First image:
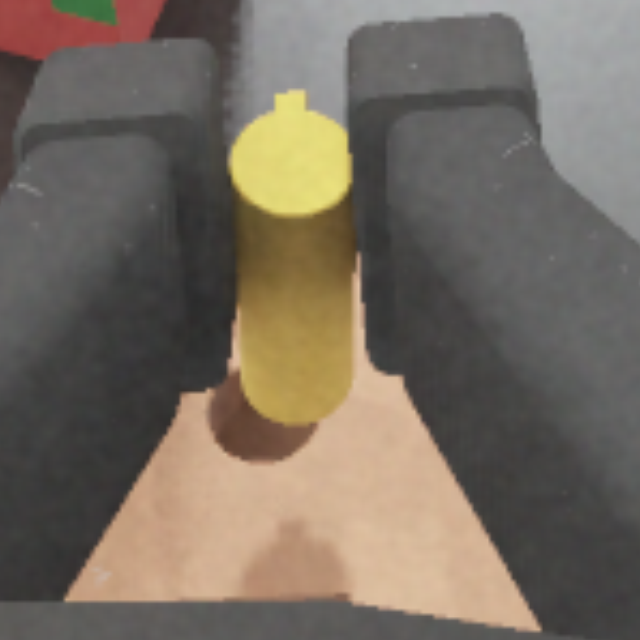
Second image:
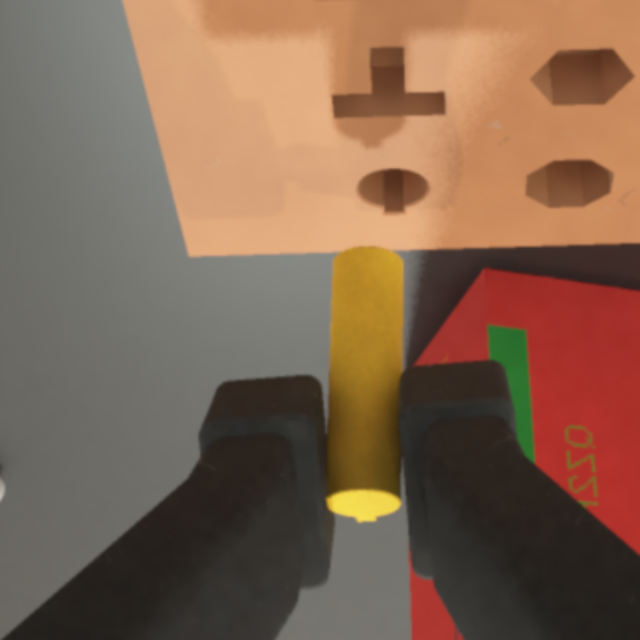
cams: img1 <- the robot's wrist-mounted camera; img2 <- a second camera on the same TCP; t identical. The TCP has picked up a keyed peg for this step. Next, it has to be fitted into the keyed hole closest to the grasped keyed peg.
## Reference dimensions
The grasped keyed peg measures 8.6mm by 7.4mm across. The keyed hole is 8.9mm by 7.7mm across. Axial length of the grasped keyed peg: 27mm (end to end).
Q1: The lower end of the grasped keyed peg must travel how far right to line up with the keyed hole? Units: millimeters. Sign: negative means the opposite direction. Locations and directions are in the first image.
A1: -3
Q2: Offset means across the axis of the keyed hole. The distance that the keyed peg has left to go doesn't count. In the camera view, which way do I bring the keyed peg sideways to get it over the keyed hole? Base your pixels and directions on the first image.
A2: To the left
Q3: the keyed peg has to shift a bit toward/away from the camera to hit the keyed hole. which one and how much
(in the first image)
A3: away, 3 mm
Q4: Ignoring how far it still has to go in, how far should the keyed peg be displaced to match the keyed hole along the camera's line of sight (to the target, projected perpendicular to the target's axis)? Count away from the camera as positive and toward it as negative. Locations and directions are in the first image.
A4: +3 mm
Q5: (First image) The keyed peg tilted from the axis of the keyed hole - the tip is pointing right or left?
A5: left
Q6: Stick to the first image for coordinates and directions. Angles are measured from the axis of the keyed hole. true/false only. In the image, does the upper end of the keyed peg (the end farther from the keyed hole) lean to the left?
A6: false
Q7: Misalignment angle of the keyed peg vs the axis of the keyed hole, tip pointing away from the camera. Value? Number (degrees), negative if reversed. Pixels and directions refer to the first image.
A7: -1
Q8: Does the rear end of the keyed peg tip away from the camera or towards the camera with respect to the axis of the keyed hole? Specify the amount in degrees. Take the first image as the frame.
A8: away, 1°
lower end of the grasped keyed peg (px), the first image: [297, 374]
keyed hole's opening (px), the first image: [263, 411]
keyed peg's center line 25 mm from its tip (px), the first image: [294, 177]
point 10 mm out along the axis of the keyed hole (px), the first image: [255, 346]
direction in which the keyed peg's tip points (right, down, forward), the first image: [-0.04, 0.60, 0.80]
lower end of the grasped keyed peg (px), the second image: [368, 262]
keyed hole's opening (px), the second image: [393, 189]
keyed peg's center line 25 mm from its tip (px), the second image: [363, 486]
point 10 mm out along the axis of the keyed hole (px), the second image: [395, 268]
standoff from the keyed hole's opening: 11 mm
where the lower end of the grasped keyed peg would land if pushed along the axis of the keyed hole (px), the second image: [366, 177]
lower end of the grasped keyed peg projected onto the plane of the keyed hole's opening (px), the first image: [303, 442]
